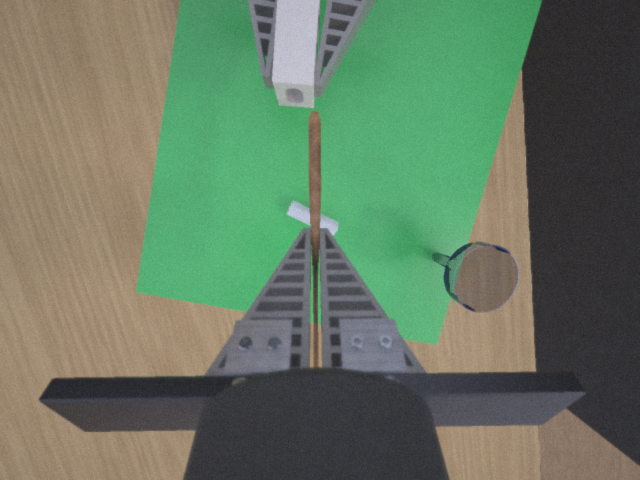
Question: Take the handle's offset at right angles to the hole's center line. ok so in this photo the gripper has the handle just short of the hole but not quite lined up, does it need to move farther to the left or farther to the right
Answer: farther to the left

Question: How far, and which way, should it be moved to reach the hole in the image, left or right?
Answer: 9 mm left

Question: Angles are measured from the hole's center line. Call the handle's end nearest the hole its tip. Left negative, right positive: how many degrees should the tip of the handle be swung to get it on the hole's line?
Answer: 4°

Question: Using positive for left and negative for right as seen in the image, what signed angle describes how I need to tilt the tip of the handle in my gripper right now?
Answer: -4°

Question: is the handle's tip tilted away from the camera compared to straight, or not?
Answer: yes
